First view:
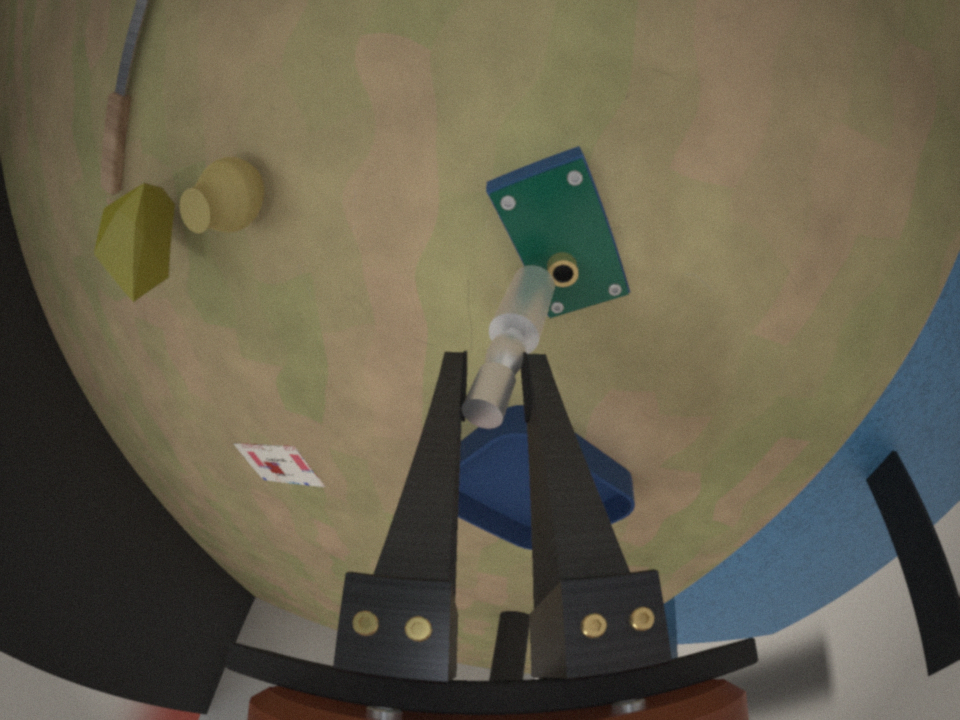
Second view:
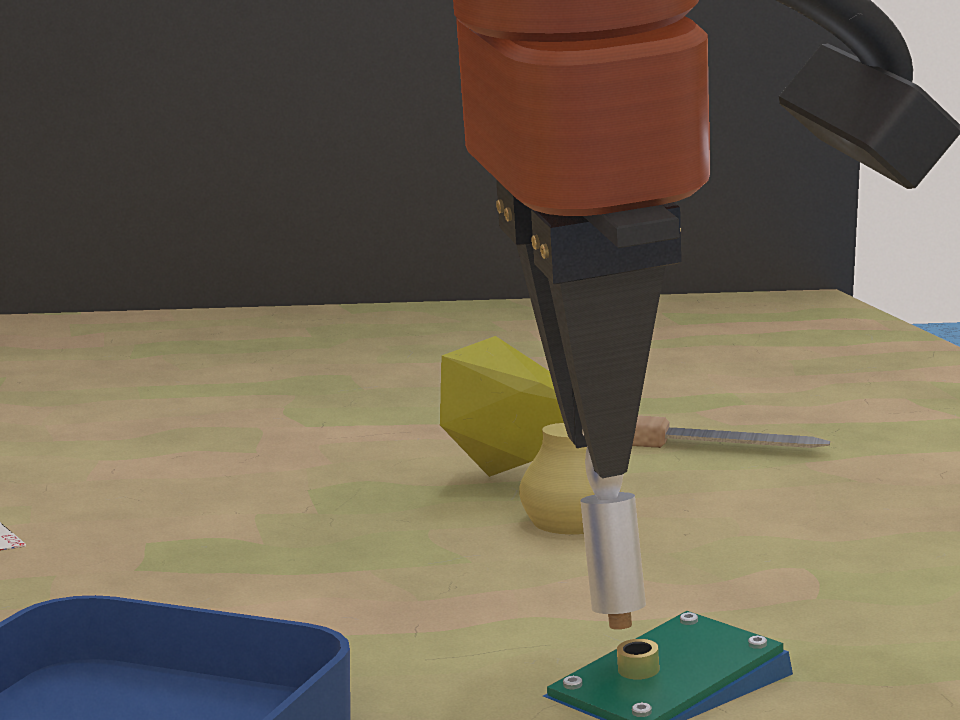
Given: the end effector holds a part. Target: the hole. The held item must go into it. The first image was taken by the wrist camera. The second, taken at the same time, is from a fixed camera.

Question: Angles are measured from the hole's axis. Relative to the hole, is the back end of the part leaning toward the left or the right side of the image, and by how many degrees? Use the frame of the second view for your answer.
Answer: Toward the left side, 2.1 degrees
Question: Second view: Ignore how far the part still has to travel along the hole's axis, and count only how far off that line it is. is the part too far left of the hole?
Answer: yes
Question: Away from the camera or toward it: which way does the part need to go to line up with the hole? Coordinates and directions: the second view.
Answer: toward
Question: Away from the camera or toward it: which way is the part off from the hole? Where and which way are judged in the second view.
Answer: away
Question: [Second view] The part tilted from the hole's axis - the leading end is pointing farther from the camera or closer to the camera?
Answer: Closer
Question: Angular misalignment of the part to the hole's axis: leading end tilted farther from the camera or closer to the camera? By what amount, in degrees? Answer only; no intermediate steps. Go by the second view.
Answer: Closer, 10.8°
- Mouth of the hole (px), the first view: [563, 273]
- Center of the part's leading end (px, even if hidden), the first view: [536, 277]
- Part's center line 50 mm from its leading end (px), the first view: [505, 355]
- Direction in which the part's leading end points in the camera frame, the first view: [0.30, -0.64, 0.71]
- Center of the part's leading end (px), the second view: [620, 626]
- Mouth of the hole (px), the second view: [637, 648]
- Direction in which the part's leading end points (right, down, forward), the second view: [0.11, 0.99, 0.11]
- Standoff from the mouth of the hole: 2.6 mm
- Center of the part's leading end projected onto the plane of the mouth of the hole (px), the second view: [621, 634]
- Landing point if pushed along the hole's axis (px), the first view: [536, 273]
